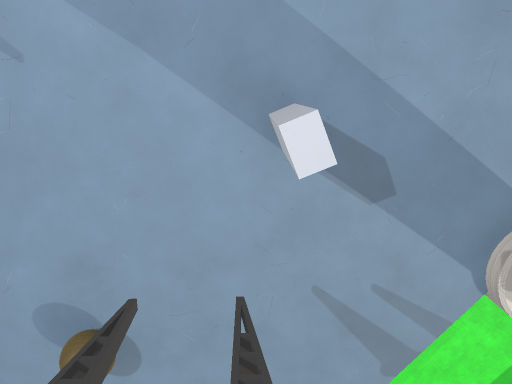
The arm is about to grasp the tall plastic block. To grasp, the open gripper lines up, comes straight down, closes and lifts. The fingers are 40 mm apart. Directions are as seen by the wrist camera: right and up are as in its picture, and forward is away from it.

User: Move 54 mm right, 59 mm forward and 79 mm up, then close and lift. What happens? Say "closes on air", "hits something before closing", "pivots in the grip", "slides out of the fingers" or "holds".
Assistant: holds

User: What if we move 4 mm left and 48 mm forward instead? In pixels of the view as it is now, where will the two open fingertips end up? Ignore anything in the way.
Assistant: (157, 277) and (232, 276)

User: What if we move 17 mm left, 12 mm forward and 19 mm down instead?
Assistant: (107, 340) and (199, 338)
